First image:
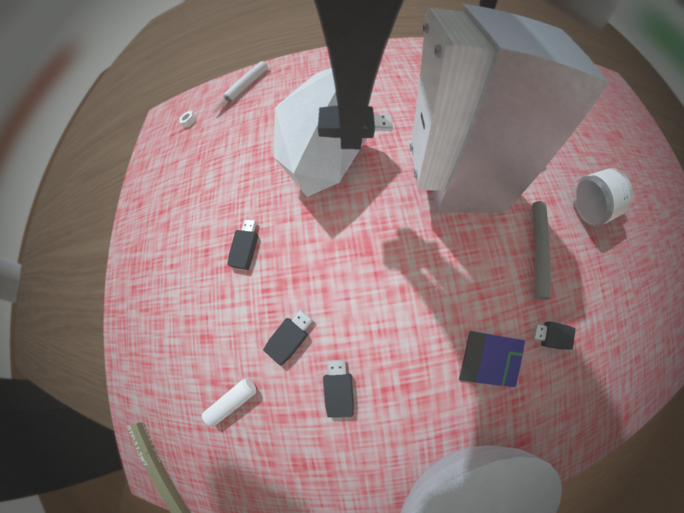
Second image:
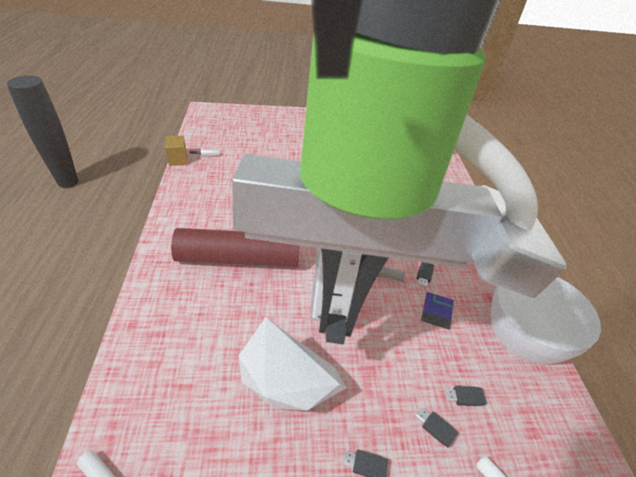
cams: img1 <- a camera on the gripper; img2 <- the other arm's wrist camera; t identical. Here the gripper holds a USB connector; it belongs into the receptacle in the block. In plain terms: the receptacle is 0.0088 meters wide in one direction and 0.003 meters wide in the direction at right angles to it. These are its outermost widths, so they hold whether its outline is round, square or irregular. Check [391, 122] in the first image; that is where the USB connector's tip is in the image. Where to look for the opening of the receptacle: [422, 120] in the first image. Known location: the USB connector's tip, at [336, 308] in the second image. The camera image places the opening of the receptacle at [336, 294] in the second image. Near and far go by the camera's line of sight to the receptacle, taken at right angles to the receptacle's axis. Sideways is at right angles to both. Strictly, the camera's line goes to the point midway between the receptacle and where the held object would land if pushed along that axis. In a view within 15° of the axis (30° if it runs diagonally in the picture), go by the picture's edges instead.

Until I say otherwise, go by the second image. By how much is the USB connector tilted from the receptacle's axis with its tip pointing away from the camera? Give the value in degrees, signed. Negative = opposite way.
7
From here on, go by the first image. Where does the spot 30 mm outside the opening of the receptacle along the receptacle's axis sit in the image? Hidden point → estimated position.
[343, 123]
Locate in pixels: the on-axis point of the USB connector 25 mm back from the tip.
[324, 121]
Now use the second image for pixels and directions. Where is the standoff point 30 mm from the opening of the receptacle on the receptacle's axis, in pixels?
[334, 331]
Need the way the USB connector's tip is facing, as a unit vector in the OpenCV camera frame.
[0.07, -0.60, 0.80]
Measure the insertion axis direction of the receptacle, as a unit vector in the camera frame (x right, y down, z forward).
[0.08, -0.69, 0.72]
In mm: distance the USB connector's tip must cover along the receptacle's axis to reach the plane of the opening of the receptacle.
11.9 mm
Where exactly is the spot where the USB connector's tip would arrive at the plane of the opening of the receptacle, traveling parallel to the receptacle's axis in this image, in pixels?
[337, 295]
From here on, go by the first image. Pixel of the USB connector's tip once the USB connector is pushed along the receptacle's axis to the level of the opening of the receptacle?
[423, 122]
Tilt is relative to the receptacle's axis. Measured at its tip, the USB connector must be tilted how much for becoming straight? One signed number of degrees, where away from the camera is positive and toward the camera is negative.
-5°
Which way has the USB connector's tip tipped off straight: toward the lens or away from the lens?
Away from the lens, by 5°.
